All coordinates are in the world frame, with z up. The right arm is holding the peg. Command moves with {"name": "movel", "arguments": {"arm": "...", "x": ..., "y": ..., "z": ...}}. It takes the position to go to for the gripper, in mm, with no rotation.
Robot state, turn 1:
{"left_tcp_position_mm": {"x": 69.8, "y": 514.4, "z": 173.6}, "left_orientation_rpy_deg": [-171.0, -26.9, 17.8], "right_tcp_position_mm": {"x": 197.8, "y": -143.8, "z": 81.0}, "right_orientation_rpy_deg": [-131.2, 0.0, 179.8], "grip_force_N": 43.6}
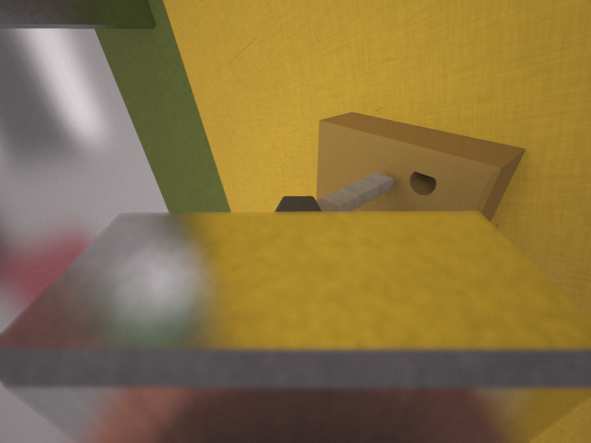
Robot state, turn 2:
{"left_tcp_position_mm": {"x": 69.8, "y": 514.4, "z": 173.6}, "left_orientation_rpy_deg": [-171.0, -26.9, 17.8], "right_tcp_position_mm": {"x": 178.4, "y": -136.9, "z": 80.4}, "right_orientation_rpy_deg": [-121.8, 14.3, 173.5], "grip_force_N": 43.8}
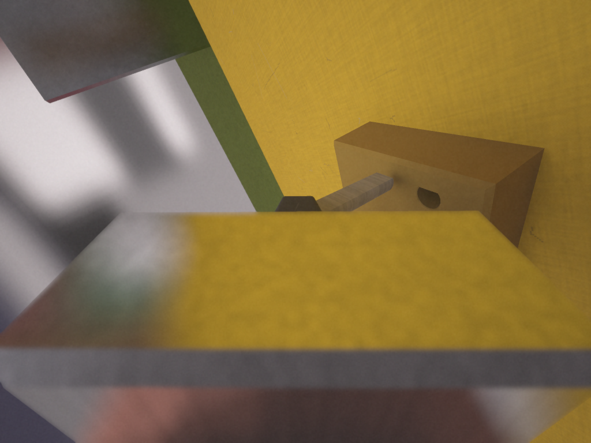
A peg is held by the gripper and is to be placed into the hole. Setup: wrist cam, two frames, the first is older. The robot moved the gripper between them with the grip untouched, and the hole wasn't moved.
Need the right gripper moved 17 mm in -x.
{"name": "movel", "arguments": {"arm": "right", "x": 161.4, "y": -136.9, "z": 80.4}}
